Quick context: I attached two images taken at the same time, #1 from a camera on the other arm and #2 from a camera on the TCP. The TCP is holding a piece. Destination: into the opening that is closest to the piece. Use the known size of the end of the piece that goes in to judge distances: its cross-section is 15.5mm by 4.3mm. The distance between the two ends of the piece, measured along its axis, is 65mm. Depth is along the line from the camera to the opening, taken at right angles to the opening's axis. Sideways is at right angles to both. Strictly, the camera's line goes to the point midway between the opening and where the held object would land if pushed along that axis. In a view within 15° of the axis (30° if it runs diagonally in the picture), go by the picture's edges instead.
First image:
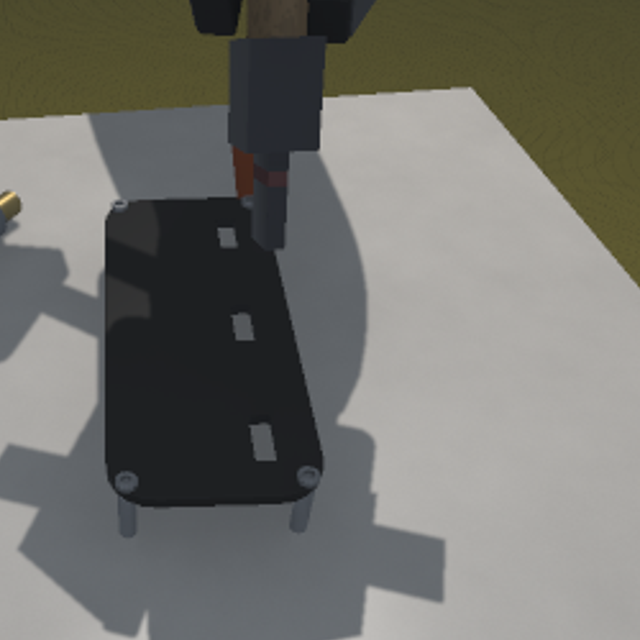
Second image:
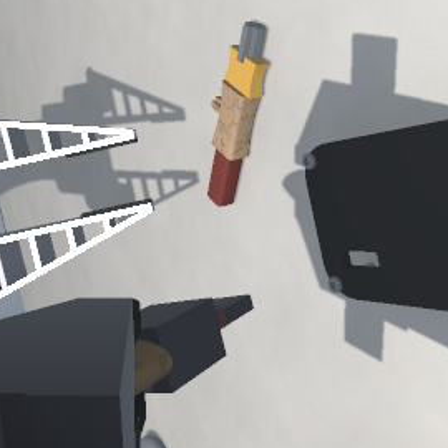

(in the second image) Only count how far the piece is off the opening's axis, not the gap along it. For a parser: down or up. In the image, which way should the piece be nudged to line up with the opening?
down

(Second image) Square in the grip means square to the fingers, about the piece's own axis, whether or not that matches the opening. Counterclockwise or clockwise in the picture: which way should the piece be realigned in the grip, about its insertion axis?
clockwise

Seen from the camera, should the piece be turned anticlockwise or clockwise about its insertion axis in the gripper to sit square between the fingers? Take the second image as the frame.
Clockwise

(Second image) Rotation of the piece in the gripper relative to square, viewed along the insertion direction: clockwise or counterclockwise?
Counterclockwise

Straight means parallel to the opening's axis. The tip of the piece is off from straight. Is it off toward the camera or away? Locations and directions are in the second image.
away

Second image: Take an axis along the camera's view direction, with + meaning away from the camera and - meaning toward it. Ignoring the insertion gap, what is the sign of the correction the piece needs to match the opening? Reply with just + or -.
+

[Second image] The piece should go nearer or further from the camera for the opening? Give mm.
Further, 6.0 mm.

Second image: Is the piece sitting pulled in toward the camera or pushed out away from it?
Pulled in toward the camera, 6.0 mm.

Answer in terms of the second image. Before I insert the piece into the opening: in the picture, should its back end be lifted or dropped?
Lifted

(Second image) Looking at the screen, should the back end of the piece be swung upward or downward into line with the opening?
upward

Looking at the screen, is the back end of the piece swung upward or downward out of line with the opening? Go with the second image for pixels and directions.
downward
